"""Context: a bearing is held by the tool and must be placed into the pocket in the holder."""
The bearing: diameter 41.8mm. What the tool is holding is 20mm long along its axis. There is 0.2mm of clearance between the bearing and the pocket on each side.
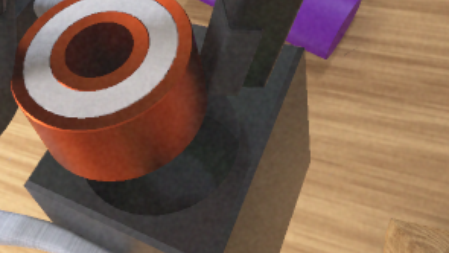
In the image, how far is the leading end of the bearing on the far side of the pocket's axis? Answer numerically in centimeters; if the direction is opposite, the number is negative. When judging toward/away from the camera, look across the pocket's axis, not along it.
0.29

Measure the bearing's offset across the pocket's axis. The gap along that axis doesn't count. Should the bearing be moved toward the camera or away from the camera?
toward the camera

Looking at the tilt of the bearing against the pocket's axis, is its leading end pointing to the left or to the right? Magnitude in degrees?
0.0 degrees

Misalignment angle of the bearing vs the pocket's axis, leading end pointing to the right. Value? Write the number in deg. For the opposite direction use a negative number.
0.0

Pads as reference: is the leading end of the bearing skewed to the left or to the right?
right

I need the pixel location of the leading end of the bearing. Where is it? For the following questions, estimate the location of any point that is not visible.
(121,100)

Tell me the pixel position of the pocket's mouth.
(156,135)

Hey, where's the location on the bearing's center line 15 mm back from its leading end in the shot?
(104,62)

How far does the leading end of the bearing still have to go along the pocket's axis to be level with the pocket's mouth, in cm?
1.49 cm

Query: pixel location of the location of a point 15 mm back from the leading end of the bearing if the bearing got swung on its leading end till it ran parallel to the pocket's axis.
(104,62)

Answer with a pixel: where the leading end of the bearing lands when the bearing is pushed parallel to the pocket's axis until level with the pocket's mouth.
(136,134)

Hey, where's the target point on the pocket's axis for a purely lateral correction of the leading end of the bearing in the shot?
(143,102)

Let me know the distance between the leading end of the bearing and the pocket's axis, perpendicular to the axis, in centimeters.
0.55 cm
